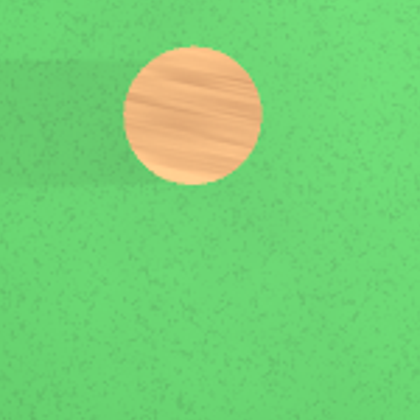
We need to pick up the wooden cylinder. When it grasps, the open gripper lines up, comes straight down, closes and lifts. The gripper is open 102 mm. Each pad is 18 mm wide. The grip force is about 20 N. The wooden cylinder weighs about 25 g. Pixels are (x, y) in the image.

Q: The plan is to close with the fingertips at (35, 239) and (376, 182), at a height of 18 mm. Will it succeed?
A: No.
